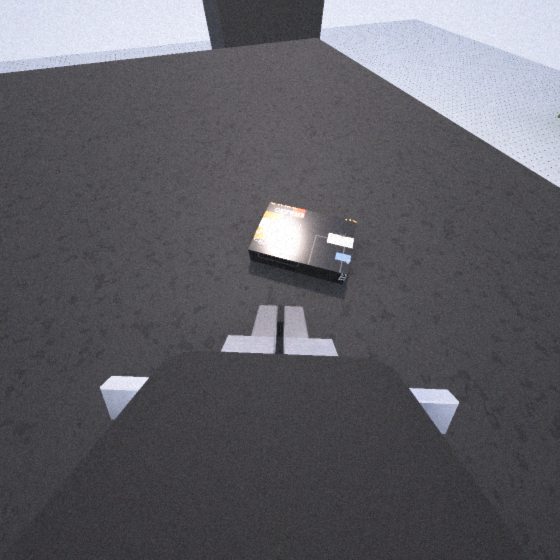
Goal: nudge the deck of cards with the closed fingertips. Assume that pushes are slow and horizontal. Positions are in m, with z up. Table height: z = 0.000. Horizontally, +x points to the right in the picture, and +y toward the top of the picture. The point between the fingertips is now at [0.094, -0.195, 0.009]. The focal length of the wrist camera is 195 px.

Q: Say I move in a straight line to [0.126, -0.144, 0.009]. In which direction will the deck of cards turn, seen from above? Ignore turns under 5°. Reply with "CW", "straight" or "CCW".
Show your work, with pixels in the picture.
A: The push goes from [280, 311] to [317, 255].
In the picture, it goes mostly up.
The center of mass is at [303, 240].
The push's line passes right of the center of mass.
Pushing up, right of the center of mass, turns it counterclockwise.
Answer: CCW
